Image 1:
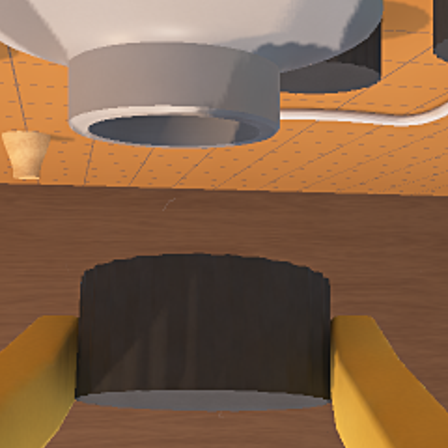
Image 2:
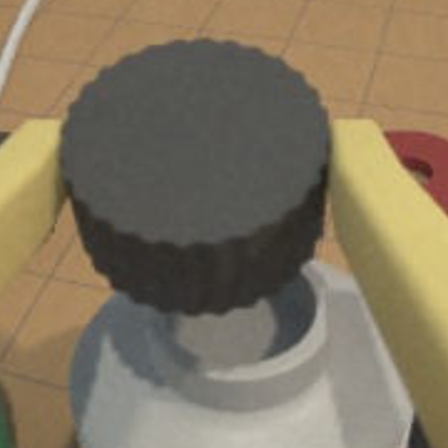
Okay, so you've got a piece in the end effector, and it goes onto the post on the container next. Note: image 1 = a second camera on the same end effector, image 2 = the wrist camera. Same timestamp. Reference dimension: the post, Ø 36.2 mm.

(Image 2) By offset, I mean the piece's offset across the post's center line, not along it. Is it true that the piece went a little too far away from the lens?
No

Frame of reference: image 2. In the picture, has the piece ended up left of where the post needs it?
Yes

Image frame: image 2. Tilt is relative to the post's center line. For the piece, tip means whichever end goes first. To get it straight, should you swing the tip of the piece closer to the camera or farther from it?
closer

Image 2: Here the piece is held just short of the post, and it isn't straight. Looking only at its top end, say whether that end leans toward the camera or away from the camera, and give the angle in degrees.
Toward the camera, 12°

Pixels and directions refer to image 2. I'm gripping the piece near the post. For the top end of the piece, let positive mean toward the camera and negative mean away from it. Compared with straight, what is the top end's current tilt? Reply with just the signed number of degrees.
12
